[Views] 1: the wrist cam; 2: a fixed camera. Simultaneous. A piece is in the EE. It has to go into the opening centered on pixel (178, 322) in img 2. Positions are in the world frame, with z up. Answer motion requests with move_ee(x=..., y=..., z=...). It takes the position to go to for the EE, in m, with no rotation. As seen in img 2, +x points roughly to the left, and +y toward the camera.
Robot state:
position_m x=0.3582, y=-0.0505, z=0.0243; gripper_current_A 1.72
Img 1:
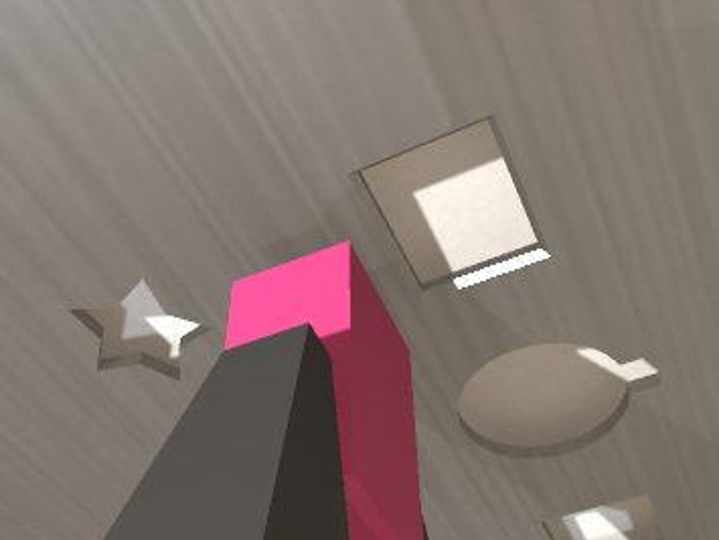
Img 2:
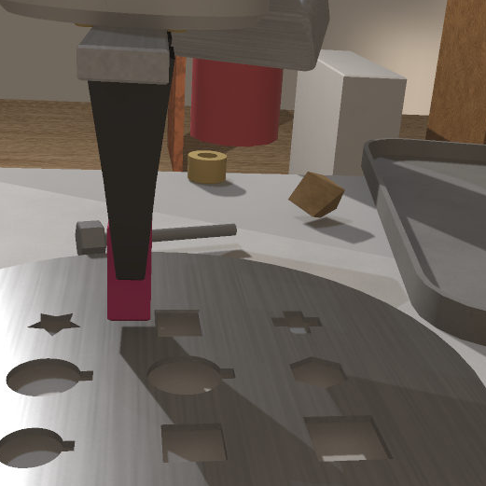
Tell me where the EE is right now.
x=0.3582, y=-0.0505, z=0.0243
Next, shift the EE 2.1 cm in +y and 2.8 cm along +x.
move_ee(x=0.3862, y=-0.0295, z=0.0243)
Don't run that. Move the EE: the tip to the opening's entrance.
move_ee(x=0.3439, y=-0.0521, z=0.0194)
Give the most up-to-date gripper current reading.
1.72 A
